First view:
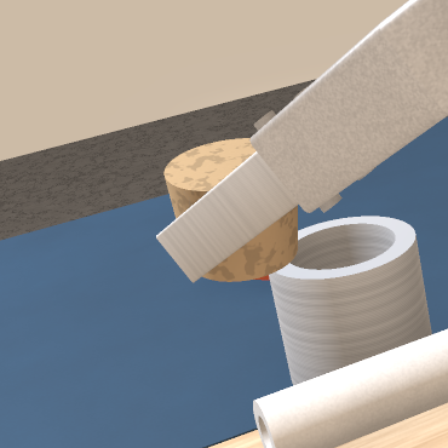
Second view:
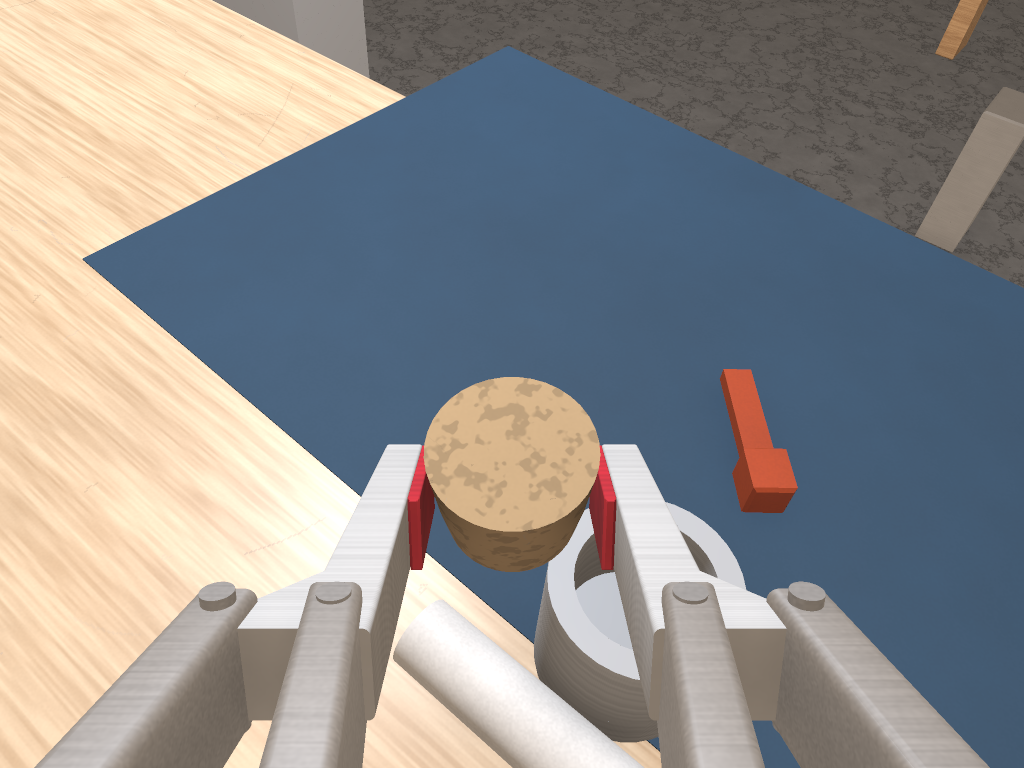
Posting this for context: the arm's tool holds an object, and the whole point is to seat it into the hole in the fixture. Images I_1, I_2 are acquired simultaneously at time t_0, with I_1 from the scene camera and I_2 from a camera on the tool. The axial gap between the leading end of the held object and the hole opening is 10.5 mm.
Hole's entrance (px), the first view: (340, 245)
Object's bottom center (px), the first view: (244, 254)
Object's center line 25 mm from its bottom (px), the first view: (230, 166)
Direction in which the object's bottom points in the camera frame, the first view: [0.09, 0.91, 0.40]
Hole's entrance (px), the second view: (646, 582)
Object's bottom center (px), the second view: (511, 509)
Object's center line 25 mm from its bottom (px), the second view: (511, 452)
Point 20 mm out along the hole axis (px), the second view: (665, 535)
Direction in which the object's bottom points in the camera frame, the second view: [0.00, 0.56, 0.83]
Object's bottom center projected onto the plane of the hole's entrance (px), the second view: (509, 534)
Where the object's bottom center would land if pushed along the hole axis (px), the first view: (252, 290)
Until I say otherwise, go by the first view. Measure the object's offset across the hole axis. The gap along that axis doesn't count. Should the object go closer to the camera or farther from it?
Farther
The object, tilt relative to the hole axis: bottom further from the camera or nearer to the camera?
Further
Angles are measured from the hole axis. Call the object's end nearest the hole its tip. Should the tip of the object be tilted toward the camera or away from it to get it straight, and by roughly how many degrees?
Toward the camera, 6°
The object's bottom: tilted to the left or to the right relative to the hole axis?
Left
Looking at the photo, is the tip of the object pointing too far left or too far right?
It's pointing too far left.
